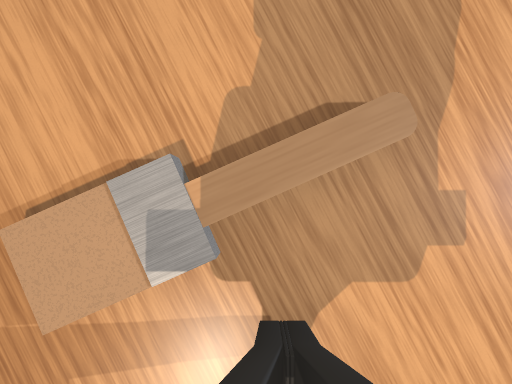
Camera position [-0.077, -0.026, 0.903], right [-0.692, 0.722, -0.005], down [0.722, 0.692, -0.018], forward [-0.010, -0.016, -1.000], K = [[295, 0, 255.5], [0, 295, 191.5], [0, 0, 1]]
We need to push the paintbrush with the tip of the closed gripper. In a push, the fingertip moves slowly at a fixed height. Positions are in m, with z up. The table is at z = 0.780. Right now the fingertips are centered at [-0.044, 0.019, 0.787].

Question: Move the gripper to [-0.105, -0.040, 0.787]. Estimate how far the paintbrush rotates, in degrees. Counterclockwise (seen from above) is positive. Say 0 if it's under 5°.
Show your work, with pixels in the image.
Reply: The push goes from [282, 340] to [280, 121].
In the image, it goes mostly up.
The center of mass is at [187, 209].
The push's line passes right of the center of mass.
Pushing up, right of the center of mass, turns it counterclockwise.
Answer: 24
